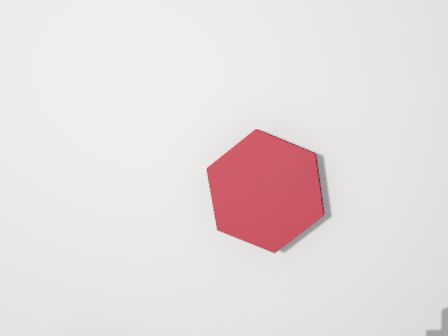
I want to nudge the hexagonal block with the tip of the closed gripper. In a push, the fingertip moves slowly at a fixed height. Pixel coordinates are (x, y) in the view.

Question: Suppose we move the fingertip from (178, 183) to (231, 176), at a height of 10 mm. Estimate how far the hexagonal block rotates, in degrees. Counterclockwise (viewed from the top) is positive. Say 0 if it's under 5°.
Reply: -11
